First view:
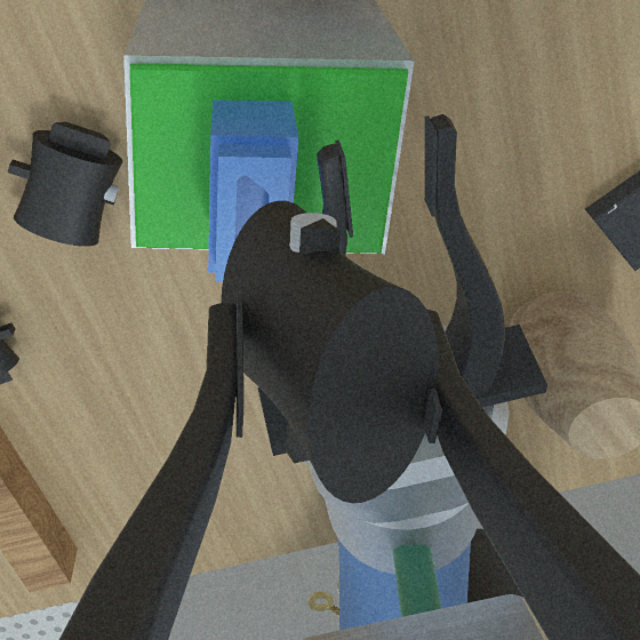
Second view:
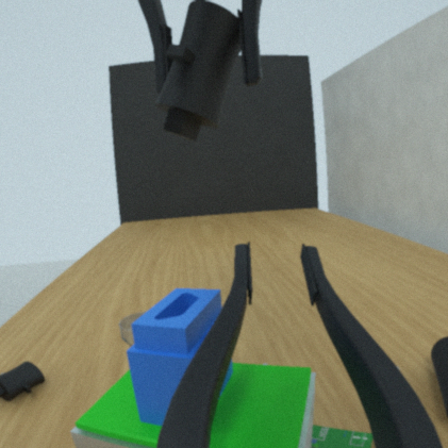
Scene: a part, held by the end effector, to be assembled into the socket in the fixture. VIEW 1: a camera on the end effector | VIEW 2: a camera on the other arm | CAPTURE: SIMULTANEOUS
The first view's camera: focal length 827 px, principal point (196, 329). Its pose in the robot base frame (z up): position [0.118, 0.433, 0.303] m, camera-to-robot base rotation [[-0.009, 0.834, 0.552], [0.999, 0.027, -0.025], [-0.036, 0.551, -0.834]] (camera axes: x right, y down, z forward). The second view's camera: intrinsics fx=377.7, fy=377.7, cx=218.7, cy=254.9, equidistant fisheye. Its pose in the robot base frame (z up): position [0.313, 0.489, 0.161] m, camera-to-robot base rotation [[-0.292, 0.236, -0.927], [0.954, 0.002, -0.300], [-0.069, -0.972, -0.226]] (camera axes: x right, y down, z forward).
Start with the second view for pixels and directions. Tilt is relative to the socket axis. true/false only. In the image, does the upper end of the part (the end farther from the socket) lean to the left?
false

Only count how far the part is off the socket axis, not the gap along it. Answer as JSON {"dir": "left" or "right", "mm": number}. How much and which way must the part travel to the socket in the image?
{"dir": "left", "mm": 5.6}

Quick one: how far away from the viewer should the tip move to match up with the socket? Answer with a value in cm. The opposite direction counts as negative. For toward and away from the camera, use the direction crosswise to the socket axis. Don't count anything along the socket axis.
-1.41

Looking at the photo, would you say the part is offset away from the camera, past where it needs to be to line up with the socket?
Yes
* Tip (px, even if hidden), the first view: (258, 280)
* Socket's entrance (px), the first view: (251, 222)
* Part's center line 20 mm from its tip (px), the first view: (304, 328)
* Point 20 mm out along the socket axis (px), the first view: (253, 262)
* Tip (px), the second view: (182, 136)
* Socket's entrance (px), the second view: (179, 305)
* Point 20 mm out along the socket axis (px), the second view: (173, 244)
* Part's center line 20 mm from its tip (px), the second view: (199, 81)
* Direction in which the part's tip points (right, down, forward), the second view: [-0.29, 0.93, 0.22]
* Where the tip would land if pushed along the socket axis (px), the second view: (194, 290)
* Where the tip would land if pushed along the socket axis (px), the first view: (252, 164)
